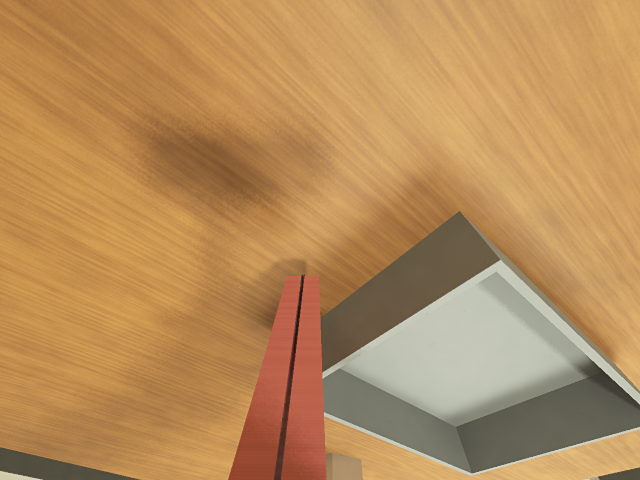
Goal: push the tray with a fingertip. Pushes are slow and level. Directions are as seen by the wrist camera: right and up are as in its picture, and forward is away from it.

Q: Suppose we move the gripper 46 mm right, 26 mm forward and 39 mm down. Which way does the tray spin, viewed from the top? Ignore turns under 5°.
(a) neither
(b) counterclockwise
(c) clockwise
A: a

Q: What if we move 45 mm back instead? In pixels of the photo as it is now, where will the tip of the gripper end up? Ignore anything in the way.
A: [295, 308]

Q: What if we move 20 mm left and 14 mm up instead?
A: [261, 255]
